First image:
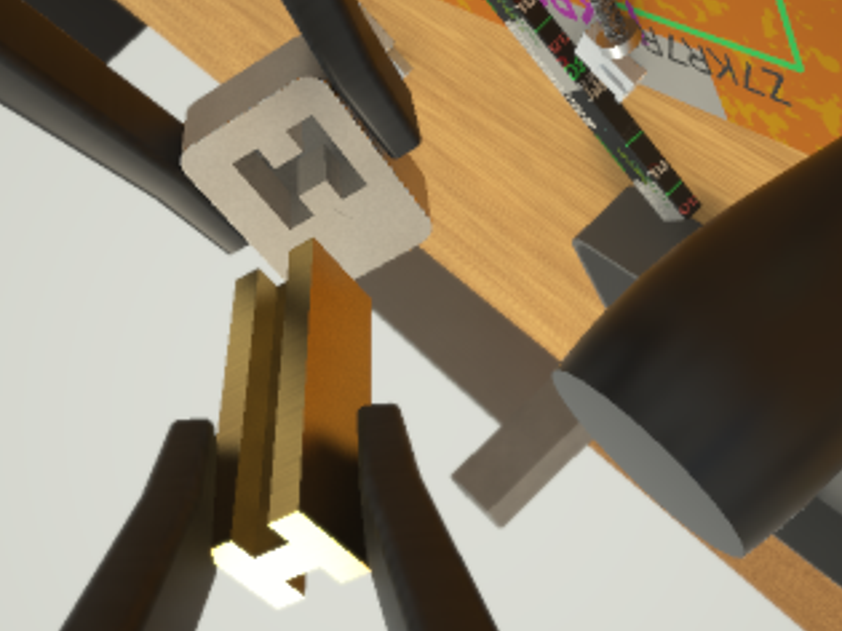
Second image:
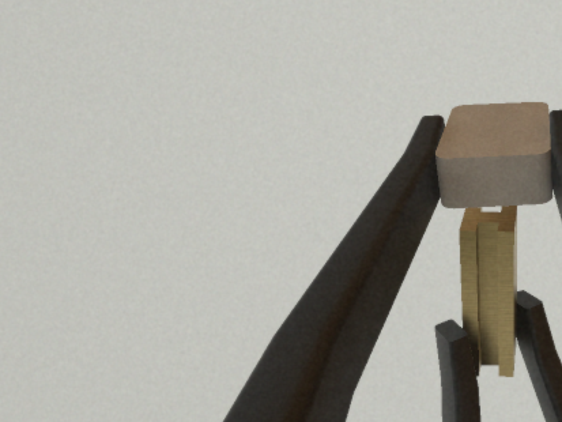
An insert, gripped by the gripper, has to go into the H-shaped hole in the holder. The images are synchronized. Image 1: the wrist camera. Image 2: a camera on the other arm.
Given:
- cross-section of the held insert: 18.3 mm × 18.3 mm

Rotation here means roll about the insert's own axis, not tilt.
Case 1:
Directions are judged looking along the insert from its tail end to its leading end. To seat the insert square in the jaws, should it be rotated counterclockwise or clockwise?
clockwise
